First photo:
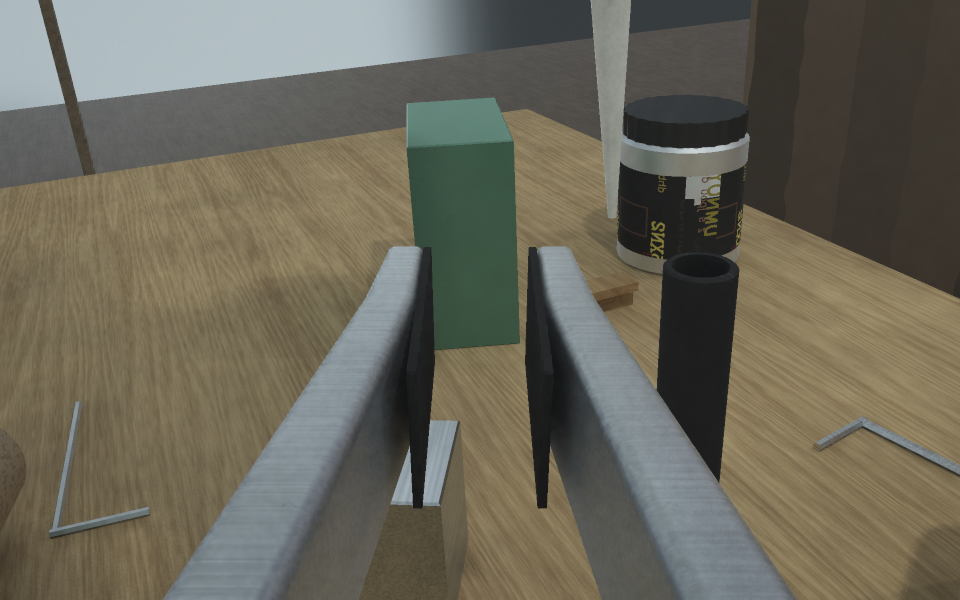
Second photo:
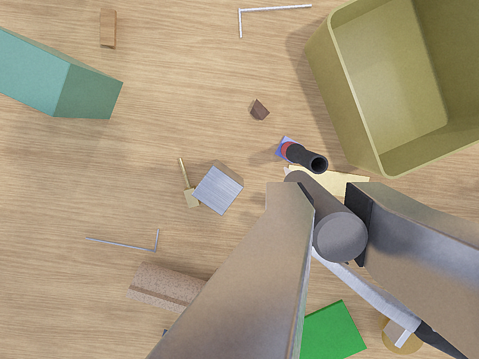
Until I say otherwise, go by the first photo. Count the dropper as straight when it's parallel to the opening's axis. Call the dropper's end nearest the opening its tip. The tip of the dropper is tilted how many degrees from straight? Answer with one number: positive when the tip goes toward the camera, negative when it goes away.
+2°

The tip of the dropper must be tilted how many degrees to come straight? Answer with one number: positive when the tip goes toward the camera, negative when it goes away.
-2°

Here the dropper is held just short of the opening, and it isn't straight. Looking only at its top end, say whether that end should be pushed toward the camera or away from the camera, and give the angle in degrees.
Toward the camera, 2°

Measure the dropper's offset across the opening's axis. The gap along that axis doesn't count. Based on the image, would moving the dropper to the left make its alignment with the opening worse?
Yes

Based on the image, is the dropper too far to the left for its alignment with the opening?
Yes

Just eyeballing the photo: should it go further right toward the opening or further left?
It should go further right.

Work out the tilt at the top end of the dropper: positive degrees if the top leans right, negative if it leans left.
-2°

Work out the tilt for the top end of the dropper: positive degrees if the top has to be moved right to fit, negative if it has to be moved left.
+2°

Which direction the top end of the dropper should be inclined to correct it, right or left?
It should be inclined to the right.

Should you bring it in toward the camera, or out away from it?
In toward the camera

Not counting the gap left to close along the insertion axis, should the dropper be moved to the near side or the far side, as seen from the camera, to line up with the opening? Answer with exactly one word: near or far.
near

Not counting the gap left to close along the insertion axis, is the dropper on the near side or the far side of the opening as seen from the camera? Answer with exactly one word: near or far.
far
